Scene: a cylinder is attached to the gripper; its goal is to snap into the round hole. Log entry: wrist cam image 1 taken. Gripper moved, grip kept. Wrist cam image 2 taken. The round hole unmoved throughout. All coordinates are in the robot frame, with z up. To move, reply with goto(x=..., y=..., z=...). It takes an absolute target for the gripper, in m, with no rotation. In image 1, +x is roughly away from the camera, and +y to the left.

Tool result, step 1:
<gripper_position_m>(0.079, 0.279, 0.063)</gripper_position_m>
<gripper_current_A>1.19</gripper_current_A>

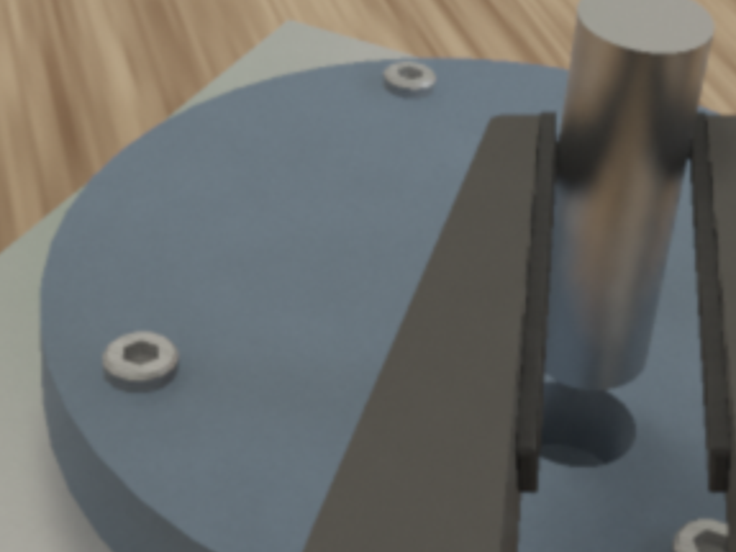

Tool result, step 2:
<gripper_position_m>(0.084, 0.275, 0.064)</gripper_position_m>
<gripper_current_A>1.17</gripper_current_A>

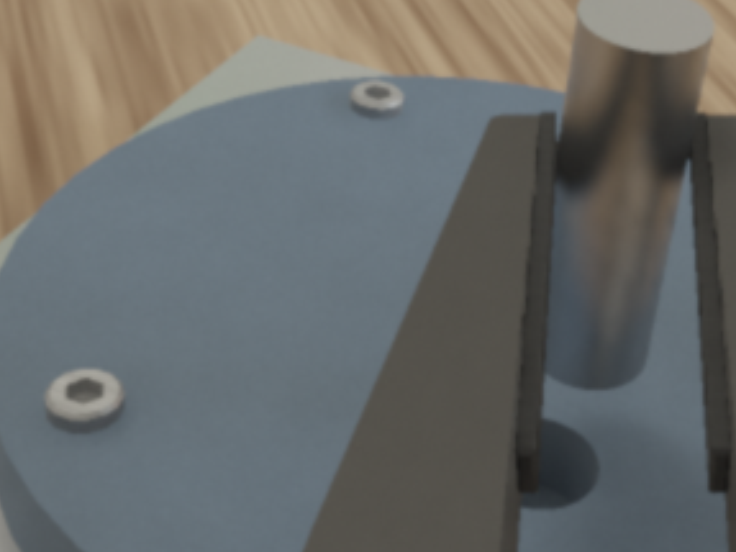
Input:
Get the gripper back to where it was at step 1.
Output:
goto(x=0.079, y=0.279, z=0.063)
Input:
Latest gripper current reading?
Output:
1.17 A
